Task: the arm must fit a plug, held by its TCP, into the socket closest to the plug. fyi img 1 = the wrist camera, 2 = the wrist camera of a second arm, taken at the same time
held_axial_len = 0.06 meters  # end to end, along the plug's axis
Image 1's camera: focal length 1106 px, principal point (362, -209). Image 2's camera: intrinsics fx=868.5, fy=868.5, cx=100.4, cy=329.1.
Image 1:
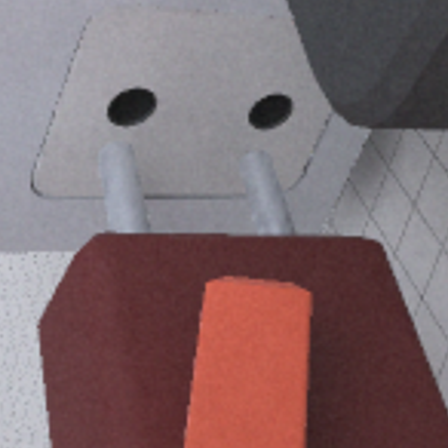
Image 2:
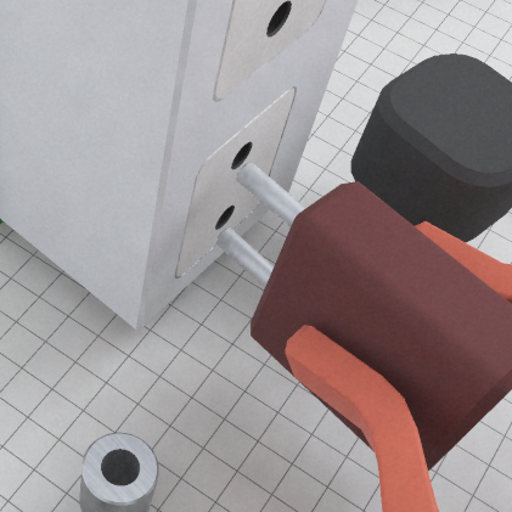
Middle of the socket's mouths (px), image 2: (233, 188)
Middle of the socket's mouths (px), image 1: (203, 109)
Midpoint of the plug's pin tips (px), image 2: (232, 204)
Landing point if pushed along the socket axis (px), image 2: (220, 195)
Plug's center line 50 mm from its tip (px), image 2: (434, 381)
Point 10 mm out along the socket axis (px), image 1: (225, 168)
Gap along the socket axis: 3.1 mm
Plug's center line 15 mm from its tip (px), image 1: (213, 259)

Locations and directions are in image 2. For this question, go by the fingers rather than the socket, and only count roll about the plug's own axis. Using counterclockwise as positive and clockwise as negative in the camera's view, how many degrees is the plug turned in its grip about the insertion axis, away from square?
-18.1°

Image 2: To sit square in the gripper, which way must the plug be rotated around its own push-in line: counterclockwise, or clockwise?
It must be rotated counterclockwise, by 18.1 degrees.
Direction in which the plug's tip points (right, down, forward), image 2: [-0.65, -0.67, 0.36]

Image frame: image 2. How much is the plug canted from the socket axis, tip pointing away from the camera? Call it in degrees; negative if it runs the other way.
+3.8

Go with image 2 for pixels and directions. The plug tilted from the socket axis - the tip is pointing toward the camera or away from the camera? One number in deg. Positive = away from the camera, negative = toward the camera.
+3.8
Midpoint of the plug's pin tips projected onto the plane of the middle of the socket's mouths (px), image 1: (180, 137)
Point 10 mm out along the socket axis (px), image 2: (272, 216)

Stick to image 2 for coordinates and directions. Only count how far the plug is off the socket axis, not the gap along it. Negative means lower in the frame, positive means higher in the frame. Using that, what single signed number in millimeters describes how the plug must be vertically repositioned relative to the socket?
+2.6 mm

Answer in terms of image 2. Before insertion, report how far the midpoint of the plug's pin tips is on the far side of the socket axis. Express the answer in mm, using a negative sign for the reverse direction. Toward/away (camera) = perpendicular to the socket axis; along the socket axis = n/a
-4.0

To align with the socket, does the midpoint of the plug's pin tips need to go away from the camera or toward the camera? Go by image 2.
Away

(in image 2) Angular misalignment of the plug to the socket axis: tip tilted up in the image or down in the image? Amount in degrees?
Up, 4.8 degrees

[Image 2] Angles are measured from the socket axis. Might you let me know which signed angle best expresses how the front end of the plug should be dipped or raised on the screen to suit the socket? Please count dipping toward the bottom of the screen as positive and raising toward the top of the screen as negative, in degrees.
+4.8°

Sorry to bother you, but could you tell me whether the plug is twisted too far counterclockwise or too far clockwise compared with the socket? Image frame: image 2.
Clockwise
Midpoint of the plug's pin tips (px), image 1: (186, 154)
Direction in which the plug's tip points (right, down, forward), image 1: [-0.33, -0.55, 0.77]

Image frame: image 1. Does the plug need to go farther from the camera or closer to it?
Closer to the camera, by 3.0 mm.

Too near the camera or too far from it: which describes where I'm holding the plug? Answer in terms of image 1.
Too far from it.

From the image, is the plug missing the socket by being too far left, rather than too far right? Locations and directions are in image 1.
Yes

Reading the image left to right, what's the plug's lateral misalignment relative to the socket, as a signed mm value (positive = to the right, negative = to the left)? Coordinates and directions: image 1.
-3.8 mm

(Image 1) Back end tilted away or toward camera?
away

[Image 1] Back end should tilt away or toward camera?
toward
